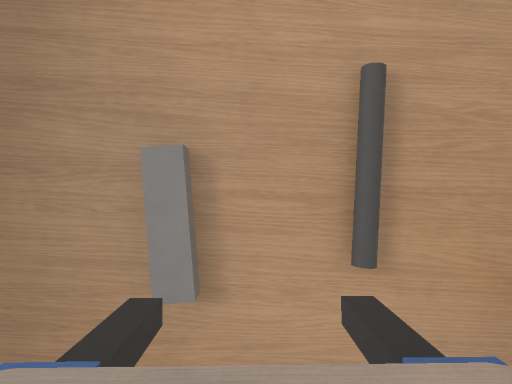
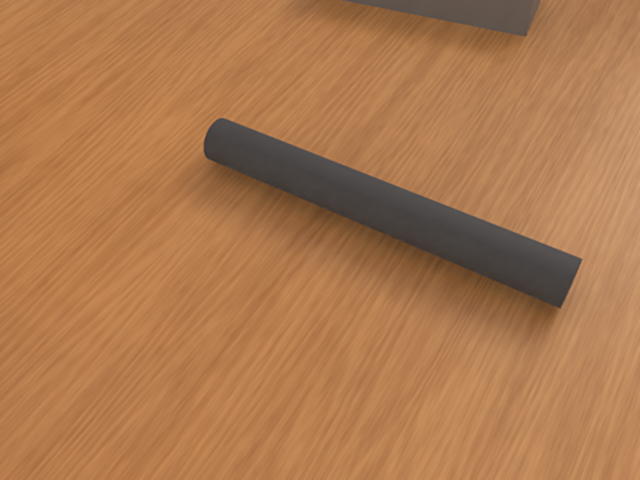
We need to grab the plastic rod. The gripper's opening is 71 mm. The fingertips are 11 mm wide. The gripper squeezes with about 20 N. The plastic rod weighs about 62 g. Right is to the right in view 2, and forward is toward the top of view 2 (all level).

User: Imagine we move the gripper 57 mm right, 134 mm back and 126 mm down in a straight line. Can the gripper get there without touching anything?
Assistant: Yes
